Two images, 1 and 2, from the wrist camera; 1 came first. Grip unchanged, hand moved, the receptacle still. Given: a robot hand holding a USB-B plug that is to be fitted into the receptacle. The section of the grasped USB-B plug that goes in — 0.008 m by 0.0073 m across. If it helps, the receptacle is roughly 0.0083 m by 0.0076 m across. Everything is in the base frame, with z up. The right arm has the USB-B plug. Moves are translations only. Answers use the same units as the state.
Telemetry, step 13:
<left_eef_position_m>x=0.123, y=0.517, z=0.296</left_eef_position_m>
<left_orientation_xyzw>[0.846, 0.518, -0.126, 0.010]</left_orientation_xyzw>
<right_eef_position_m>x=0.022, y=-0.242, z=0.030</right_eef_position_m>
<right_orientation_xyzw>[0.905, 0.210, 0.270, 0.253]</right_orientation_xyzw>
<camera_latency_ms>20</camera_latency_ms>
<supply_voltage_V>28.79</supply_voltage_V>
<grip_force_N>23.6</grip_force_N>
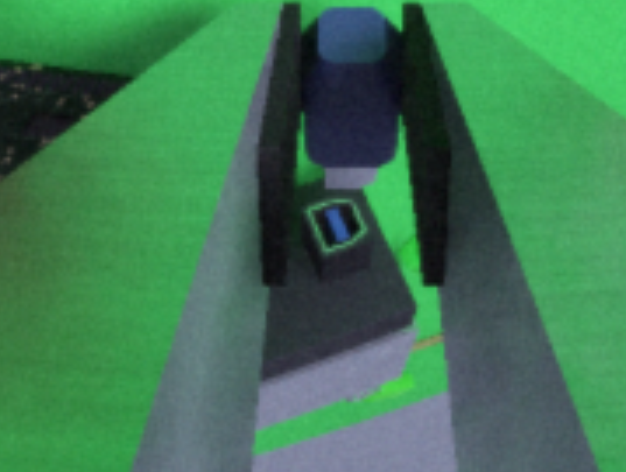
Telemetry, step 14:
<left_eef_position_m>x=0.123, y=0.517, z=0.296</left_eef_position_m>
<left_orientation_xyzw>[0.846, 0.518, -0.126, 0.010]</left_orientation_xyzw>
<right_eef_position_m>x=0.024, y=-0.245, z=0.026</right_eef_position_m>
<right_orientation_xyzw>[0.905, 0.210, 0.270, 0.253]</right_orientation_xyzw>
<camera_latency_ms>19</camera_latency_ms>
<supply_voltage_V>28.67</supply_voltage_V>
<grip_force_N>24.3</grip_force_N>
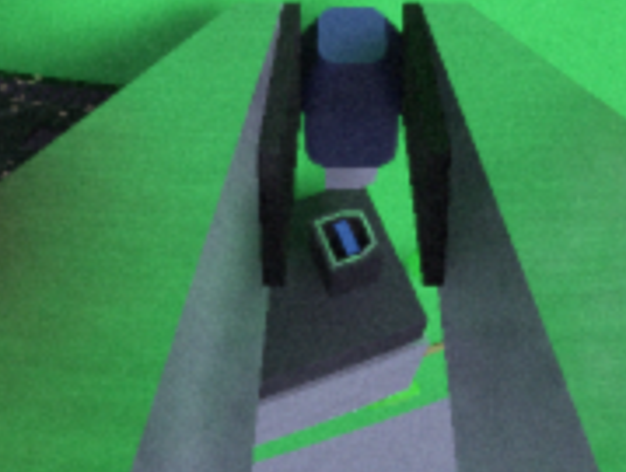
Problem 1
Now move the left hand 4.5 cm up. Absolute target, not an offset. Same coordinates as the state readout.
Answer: x=0.123, y=0.517, z=0.341
